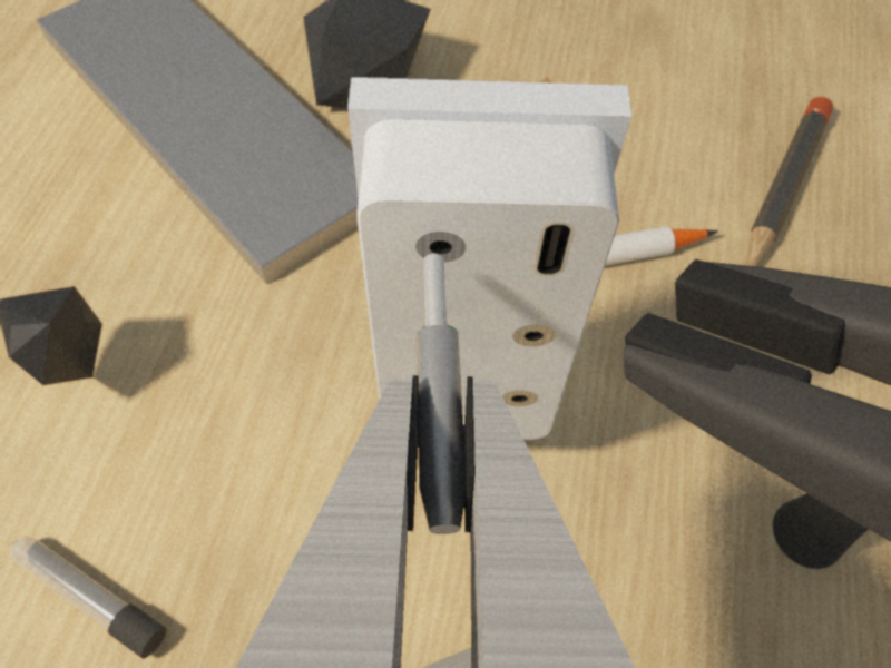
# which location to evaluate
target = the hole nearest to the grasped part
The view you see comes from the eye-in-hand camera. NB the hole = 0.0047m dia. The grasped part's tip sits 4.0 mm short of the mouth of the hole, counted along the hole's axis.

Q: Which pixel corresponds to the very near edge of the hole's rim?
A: (440, 240)
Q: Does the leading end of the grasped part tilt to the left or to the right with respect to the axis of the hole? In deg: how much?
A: left, 3 deg
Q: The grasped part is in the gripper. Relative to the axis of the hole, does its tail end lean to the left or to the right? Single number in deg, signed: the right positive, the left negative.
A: 3
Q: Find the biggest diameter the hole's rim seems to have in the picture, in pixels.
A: 23 px
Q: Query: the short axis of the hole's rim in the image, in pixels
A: 14 px
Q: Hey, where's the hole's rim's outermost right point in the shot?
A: (452, 247)
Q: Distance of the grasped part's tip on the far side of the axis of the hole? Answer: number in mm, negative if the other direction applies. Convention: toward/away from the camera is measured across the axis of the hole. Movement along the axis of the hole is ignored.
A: -2
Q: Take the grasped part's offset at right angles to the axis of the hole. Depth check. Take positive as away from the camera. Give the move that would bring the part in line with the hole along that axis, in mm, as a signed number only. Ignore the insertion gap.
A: +2
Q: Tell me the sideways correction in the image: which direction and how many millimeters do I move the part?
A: Right, 1 mm
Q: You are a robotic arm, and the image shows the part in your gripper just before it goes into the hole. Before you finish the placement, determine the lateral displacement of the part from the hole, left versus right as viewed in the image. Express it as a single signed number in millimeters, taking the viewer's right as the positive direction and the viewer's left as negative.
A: -1 mm
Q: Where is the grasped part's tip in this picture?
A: (433, 257)
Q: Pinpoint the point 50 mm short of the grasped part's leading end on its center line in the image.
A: (443, 503)
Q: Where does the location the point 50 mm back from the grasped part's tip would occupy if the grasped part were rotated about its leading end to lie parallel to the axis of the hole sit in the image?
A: (426, 503)
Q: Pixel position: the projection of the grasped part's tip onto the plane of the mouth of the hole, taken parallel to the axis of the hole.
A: (434, 241)
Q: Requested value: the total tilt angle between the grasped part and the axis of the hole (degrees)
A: 3 deg
